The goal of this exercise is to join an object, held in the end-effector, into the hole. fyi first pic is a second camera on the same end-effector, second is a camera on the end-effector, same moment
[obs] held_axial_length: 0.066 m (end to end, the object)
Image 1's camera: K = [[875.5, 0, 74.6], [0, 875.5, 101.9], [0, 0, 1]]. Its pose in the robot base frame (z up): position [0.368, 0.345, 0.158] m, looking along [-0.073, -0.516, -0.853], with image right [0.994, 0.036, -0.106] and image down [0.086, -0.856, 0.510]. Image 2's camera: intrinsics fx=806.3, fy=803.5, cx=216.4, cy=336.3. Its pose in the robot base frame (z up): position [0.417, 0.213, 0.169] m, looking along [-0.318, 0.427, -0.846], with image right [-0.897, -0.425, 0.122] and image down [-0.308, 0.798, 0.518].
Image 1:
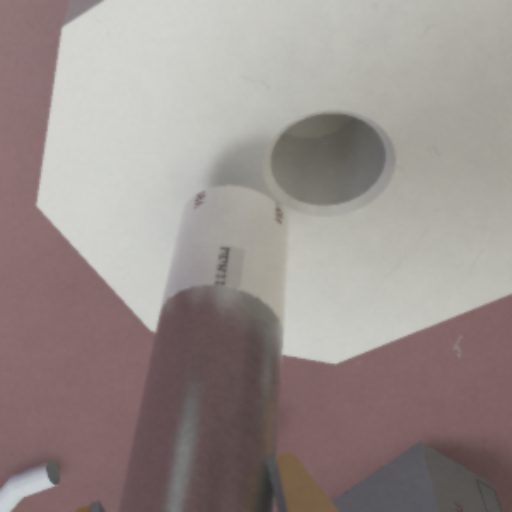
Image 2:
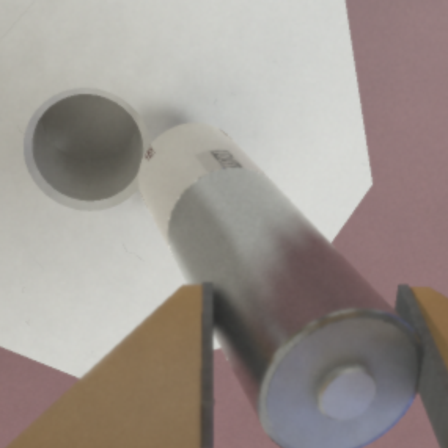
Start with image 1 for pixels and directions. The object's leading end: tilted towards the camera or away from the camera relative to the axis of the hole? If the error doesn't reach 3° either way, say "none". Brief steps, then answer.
Leading end at (234, 226)
30 mm back along its center line: (214, 368)
If it were straight, that would be at (244, 362)
The difference has a component of 4.3 px away from the camera
At about 5.14 px/mm, that's 4.3 / 5.14 = 0.8 mm
Its rear end leans asin(0.8 / 30) = 2° that way, so its leading end points towards the camera
Answer: none

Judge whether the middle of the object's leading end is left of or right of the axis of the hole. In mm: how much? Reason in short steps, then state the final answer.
Leading end at (234, 226), hole at (328, 165)
Gap along the axis ≈ 11.4 mm
Pushed straight in, it lands at (230, 186)
Its miss has a component of 99.7 px left
Scale that way ≈ 5.79 px/mm
Offset = 99.7 / 5.79 = 17.2 mm
Answer: Left, 17.2 mm

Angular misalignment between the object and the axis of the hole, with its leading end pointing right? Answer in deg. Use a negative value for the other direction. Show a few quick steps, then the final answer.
Leading end at (234, 226)
30 mm back along its center line: (214, 368)
If it were straight, that would be at (244, 362)
The difference has a component of 30.6 px left
At about 7.19 px/mm, that's 30.6 / 7.19 = 4.3 mm
Its rear end leans asin(4.3 / 30) = 8° that way, so its leading end points right
Answer: 8

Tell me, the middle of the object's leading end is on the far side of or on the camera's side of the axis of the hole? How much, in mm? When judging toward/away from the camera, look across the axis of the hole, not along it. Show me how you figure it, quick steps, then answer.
Image 1: leading end at (234, 226), hole at (328, 165)
Image 2: leading end at (191, 175), hole at (88, 151)
Let g be the gap along the axis, d the offset away from image 1's camera, and s the offset to the right in image 1
s ≈ -17.2 mm
In image 1 it looks 6.8 mm out along the axis: 0.58 g + 0.81 d + 0.08 s = 6.8
In image 2 it looks 2.6 mm out along the axis: 0.32 g - 0.95 d - 0.04 s = 2.6
Solving: g = 11.5 mm, d = 1.9 mm
Answer: Far side, 1.9 mm
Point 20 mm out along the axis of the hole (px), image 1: (346, 239)
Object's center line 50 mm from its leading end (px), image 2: (293, 318)
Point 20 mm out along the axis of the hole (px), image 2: (86, 193)
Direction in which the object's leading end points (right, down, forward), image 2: [-0.26, -0.50, 0.82]
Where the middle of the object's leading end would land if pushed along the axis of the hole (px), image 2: (185, 153)

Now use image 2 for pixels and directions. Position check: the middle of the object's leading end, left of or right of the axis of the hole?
Right

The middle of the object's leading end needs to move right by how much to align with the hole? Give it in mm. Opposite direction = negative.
-17.2
